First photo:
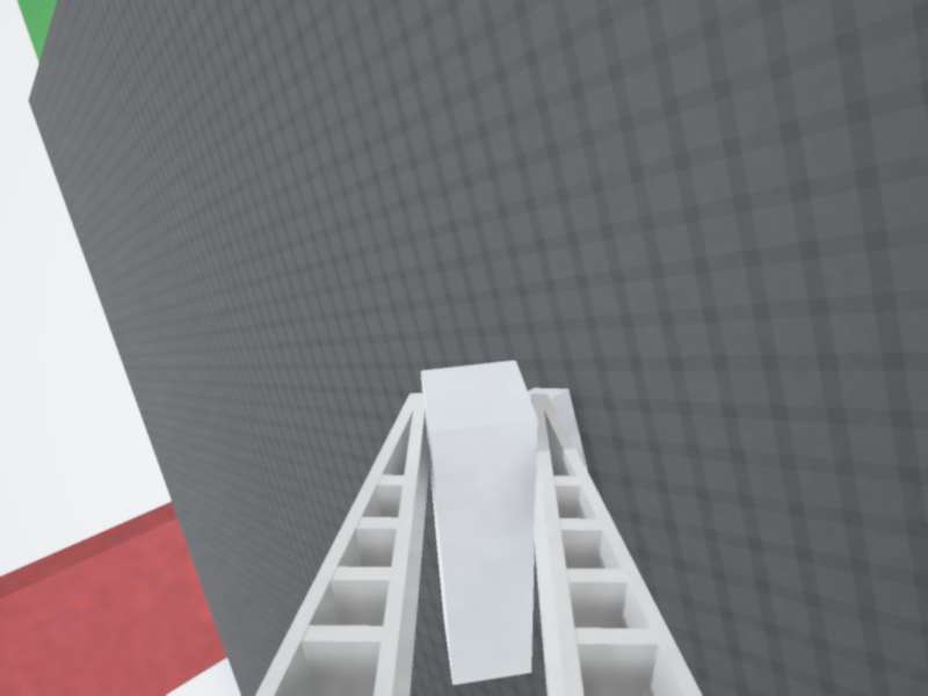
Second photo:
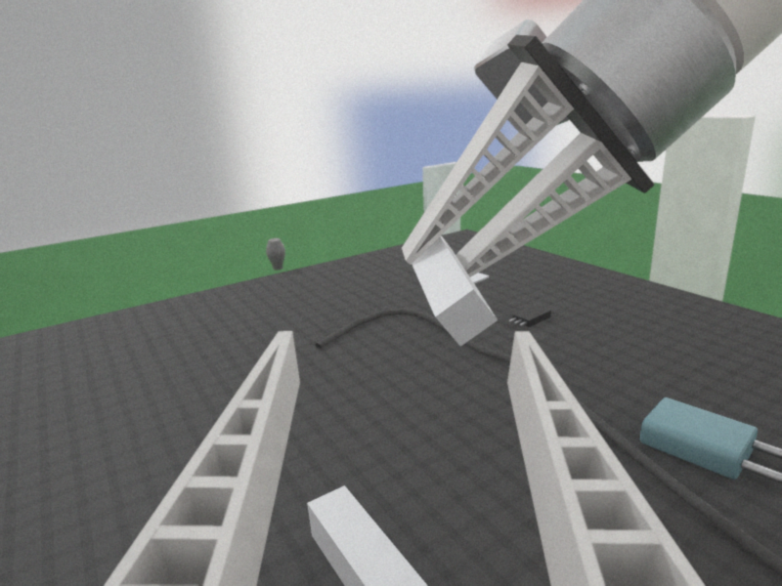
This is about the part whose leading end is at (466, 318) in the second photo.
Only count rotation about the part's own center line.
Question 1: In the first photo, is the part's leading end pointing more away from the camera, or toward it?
away
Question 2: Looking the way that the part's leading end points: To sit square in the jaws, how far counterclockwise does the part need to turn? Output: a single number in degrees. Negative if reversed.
-9
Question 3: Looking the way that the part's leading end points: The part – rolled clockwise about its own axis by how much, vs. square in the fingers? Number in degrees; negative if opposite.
-9
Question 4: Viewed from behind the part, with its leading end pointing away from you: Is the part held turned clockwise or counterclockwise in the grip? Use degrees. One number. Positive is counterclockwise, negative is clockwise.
9
